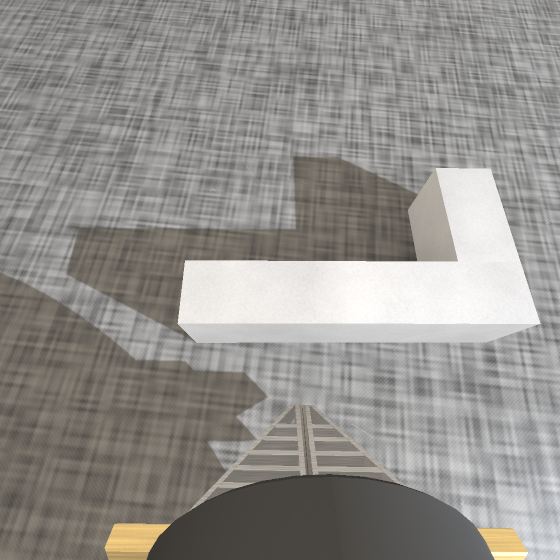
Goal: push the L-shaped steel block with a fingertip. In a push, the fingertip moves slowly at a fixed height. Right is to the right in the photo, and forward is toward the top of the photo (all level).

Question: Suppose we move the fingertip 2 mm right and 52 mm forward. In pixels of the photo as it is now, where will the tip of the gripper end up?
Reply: (303, 289)

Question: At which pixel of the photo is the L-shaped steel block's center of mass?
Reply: (378, 284)

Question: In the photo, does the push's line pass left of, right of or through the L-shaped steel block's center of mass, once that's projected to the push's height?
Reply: Left of it

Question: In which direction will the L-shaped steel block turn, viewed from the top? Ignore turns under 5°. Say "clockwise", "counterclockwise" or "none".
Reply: clockwise

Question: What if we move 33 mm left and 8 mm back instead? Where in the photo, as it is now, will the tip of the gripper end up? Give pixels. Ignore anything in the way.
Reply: (216, 434)

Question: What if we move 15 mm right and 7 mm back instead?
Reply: (341, 430)
